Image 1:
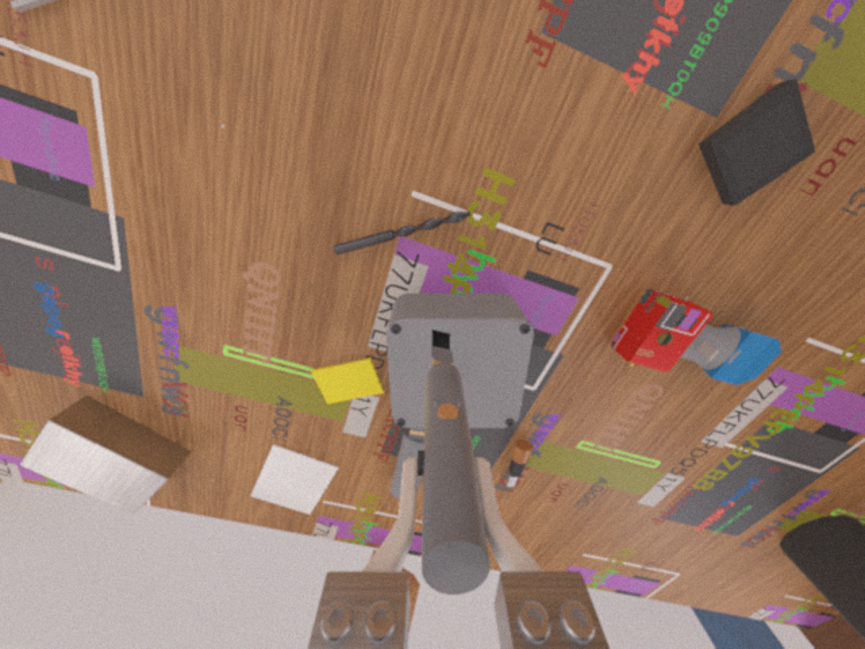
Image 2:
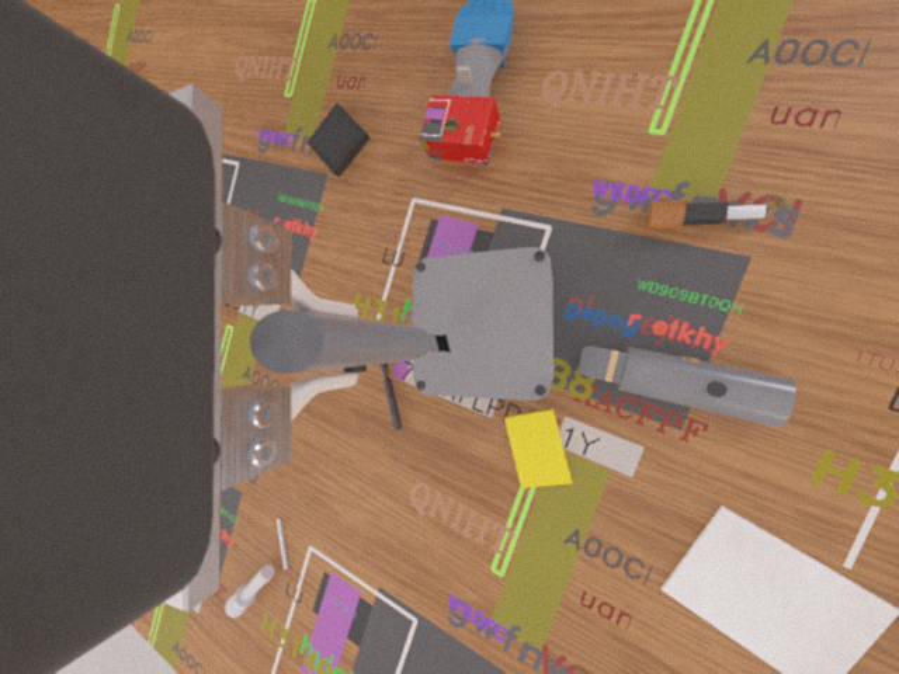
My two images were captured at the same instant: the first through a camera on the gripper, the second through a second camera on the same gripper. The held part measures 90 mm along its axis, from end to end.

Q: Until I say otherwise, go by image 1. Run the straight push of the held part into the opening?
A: Yes. It's lined up and straight, so push it straight in.
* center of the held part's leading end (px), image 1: [442, 357]
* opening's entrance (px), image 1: [441, 343]
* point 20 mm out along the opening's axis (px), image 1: [442, 364]
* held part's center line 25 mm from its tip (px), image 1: [444, 390]
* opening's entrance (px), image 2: [436, 343]
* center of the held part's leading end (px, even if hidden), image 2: [426, 343]
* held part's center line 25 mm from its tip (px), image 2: [404, 342]
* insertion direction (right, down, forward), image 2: [0.33, 0.01, 0.94]
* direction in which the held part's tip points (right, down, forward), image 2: [0.33, 0.01, 0.94]
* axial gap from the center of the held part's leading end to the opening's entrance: 14.2 mm
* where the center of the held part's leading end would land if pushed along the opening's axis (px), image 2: [436, 343]
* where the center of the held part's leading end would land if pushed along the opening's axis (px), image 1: [441, 343]
